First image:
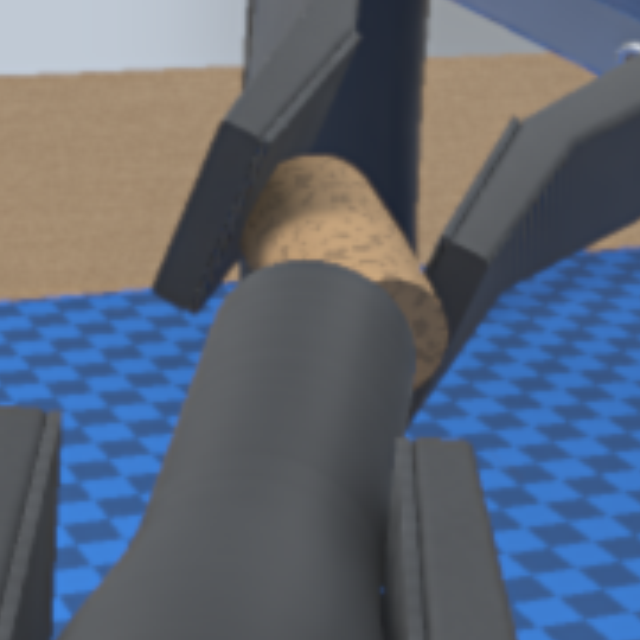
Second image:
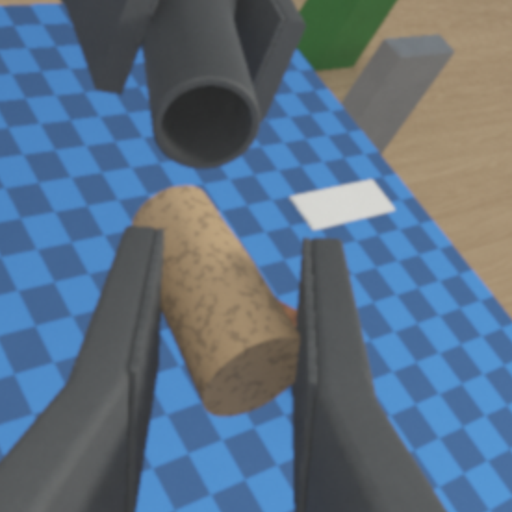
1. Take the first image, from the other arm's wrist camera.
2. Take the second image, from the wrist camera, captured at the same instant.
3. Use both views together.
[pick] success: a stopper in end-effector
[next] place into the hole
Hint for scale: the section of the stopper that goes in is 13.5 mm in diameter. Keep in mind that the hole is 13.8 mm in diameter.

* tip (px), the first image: (384, 340)
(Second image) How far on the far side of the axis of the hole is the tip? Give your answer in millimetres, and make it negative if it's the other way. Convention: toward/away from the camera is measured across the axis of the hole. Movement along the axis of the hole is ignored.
+3.6
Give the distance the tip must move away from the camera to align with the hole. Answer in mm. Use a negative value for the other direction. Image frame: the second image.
-3.6
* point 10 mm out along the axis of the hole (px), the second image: (214, 162)
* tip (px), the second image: (169, 215)
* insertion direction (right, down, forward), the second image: [-0.15, -0.41, 0.90]
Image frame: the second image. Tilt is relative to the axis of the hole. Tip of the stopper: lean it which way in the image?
Right
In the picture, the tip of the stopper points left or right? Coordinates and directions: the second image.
left
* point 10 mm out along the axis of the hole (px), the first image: (327, 292)
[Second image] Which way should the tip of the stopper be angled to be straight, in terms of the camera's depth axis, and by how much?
Away from the camera, 15°
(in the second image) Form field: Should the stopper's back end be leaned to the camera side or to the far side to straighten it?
The back end should be leaned 15° to the camera side.
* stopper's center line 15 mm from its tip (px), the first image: (340, 272)
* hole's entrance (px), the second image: (206, 124)
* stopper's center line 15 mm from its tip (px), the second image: (214, 298)
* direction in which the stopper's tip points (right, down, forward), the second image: [-0.44, -0.56, 0.71]
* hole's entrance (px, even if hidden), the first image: (312, 351)
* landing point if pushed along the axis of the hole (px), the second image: (161, 153)
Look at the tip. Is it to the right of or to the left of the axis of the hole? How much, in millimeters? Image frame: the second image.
7.5 mm left
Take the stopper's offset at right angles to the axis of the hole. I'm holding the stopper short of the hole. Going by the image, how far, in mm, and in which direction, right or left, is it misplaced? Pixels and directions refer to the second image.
7.5 mm, left
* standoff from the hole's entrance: 15.3 mm
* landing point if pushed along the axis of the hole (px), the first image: (366, 434)
